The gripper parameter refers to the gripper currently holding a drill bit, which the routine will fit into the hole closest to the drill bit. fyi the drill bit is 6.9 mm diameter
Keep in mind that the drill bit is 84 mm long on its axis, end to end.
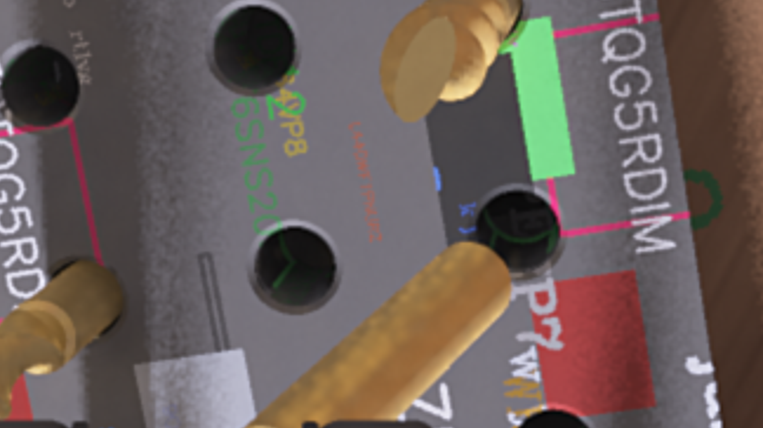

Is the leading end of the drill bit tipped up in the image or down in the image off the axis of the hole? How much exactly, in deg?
10° up

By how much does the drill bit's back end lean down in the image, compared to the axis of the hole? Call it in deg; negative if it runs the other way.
10

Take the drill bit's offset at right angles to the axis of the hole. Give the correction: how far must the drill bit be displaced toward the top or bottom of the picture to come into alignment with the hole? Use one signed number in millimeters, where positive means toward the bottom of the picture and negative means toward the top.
+1 mm

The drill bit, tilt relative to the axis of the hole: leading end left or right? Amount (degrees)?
18° right

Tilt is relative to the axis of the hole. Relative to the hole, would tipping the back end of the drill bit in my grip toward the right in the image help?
Yes
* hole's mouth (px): [516, 232]
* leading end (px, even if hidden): [474, 279]
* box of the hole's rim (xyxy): [474, 190, 560, 274]
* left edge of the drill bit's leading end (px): [442, 274]
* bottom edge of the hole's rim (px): [515, 274]
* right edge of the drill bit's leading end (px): [506, 284]
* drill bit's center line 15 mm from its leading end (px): [401, 348]
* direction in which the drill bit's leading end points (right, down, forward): [0.48, -0.36, 0.80]

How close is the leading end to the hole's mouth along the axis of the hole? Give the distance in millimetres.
Hard to tell from nearly end-on: about 9 to 29 mm. A look from the side would help.
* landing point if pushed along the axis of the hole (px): [490, 223]
